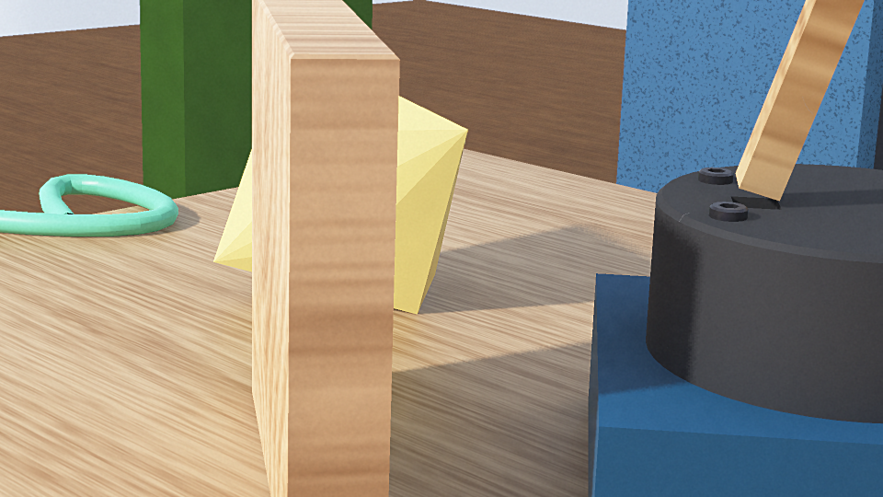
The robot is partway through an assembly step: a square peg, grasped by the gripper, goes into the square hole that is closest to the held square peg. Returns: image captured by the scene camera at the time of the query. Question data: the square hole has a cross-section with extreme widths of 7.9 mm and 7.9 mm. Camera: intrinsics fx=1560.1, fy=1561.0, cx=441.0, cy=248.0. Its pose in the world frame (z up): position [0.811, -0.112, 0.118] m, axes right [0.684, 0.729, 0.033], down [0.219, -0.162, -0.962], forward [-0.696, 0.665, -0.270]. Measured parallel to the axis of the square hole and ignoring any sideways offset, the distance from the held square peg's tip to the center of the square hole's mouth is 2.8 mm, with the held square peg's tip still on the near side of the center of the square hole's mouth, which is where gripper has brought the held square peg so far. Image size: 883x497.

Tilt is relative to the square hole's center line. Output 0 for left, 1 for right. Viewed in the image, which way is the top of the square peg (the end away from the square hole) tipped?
1
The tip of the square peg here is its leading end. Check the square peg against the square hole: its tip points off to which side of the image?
Left
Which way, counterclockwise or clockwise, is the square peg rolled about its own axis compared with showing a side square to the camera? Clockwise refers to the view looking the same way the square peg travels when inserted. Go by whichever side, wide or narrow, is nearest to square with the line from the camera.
Counterclockwise
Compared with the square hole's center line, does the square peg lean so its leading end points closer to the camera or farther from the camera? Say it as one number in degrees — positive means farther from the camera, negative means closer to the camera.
+5.7
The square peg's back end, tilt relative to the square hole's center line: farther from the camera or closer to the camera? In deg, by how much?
5.7° closer
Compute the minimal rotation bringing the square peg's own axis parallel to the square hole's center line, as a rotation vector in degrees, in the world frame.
[5, -17, 0]
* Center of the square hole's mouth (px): (756, 202)
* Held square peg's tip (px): (757, 186)
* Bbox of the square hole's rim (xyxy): [730, 196, 782, 209]
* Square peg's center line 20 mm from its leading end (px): (801, 80)
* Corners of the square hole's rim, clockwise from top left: (730, 196), (776, 198), (782, 209), (734, 207)
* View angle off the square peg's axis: 72.3°
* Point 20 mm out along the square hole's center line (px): (766, 88)
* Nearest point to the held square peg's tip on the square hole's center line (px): (757, 187)
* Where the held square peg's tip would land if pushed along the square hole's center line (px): (755, 202)
